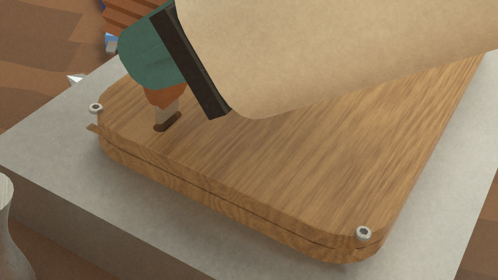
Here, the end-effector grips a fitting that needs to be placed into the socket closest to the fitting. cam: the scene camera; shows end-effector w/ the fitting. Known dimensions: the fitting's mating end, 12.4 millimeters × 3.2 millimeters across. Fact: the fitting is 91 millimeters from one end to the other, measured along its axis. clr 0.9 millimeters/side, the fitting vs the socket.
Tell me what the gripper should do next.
It's lined up and straight, so guide it straight in.

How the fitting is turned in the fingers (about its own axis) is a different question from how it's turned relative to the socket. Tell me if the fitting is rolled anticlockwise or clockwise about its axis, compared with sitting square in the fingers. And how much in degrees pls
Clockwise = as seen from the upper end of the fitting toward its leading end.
anticlockwise, 2°

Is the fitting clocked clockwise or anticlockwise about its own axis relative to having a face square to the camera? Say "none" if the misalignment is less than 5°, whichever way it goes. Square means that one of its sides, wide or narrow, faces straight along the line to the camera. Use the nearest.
clockwise
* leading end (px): (166, 115)
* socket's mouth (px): (167, 121)
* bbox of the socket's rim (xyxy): [153, 110, 181, 132]
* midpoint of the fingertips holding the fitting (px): (162, 42)
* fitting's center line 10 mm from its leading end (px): (167, 92)
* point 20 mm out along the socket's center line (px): (168, 75)
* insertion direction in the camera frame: [-0.10, 0.76, 0.64]
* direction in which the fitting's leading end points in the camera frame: [-0.10, 0.76, 0.64]
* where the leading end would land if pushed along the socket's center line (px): (166, 120)
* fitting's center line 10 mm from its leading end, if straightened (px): (167, 92)
